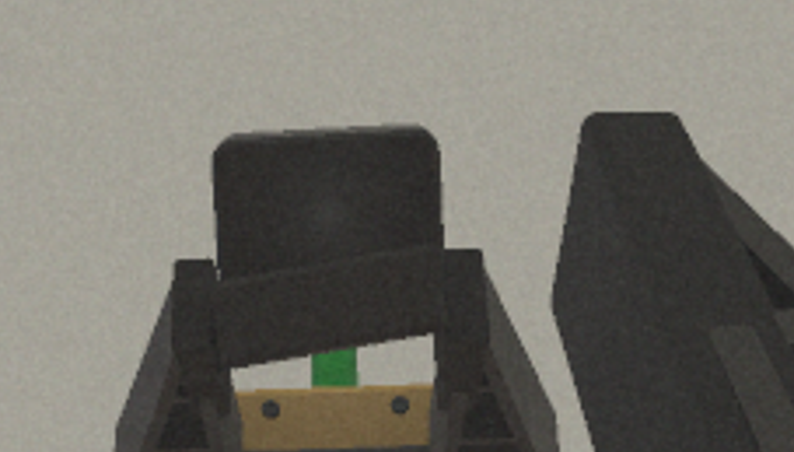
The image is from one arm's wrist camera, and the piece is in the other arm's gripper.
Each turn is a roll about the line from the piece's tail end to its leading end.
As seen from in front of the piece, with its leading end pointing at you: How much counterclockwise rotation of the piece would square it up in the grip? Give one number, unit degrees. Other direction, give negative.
-8

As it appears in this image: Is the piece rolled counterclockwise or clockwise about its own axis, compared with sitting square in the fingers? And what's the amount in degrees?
Counterclockwise, 8 deg

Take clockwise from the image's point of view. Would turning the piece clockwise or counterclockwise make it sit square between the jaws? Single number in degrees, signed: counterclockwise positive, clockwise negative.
-8

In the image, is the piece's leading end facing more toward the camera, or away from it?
Toward

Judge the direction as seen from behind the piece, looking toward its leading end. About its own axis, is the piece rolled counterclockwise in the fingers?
No
